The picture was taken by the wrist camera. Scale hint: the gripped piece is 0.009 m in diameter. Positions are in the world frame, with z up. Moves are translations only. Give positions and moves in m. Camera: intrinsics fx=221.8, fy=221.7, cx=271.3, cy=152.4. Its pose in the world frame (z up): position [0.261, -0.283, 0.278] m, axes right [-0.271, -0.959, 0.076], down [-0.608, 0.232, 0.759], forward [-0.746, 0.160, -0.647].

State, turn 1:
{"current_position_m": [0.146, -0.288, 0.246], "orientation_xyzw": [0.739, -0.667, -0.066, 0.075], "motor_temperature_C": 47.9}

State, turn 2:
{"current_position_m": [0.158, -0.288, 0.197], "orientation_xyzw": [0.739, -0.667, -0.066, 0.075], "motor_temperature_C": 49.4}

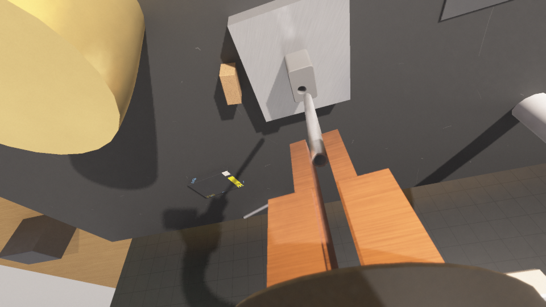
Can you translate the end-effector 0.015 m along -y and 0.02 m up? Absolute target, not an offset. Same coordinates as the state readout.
[0.158, -0.303, 0.217]
